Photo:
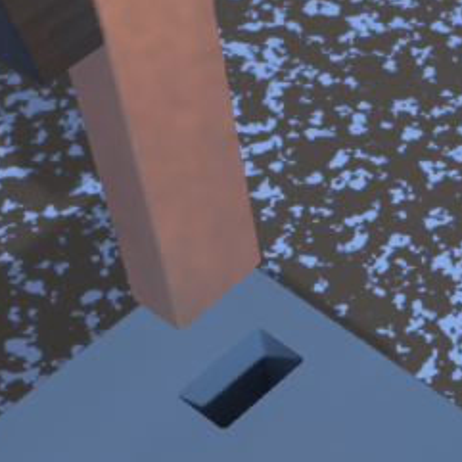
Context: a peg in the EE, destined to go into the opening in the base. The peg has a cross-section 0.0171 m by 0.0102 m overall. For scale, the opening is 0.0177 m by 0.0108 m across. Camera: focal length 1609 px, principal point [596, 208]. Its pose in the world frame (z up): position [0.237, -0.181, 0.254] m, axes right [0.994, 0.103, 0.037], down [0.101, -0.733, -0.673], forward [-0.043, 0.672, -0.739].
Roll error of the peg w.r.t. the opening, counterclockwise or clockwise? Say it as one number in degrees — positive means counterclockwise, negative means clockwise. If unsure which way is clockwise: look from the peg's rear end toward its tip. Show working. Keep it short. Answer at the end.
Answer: Across its tip, its midline runs from [159, 314] to [236, 249]
Matched to the opening, that would run from [158, 313] to [237, 250]
So it's rolled about 1° counterclockwise
Final answer: 1

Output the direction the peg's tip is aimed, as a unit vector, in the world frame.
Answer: [0.00, 0.02, -1.00]

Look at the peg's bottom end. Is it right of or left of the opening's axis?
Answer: left

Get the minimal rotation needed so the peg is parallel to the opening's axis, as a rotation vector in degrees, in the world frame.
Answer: [-1, 0, 0]

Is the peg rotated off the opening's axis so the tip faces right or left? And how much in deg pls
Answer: 0°

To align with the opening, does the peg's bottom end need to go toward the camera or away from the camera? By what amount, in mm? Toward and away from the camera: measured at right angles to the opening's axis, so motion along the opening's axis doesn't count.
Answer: toward, 4.6 mm

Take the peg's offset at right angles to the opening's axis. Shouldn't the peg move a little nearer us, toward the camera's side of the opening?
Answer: Yes

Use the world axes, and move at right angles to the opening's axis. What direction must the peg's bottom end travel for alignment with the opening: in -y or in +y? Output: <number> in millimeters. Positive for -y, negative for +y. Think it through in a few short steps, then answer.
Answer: Move right ≈ 3.2 mm, along [0.91, 0.41, 0.00]
Move away from the camera ≈ -4.6 mm, along [-0.41, 0.91, 0.00]
y: 3.2 × 0.41 + -4.6 × 0.91 = -2.9 mm
Final answer: 2.9

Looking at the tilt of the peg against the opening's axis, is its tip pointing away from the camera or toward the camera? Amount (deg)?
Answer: away, 1°

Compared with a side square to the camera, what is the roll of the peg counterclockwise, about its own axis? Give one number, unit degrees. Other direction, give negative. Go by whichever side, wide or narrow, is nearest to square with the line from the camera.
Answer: 35

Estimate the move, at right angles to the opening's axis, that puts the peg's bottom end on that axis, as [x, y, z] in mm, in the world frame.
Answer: [4.8, -2.9, 0.0]
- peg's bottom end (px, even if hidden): [198, 281]
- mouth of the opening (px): [241, 377]
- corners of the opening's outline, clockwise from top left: [175, 394], [257, 325], [305, 359], [223, 431]
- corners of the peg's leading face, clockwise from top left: [137, 299], [215, 235], [257, 263], [181, 329]
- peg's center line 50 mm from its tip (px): [140, 35]
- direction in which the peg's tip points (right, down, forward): [-0.04, 0.66, 0.75]
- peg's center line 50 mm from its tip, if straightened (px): [141, 31]
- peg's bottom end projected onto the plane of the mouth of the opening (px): [216, 359]
